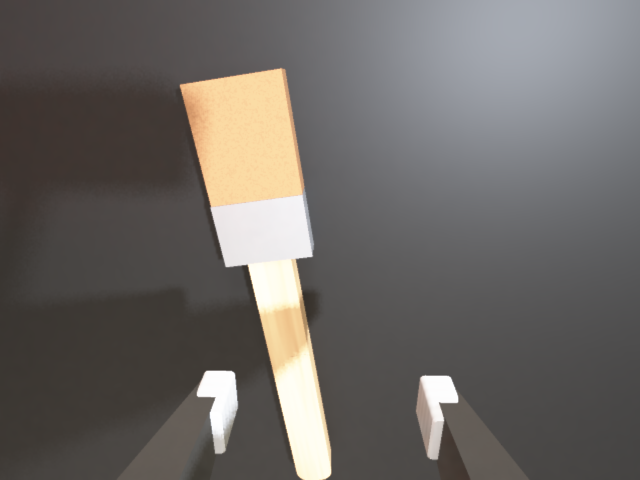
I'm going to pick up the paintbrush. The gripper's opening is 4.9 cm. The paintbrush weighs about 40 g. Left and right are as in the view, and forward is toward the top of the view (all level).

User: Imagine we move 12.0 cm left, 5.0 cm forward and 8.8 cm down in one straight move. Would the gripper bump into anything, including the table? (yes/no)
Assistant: yes
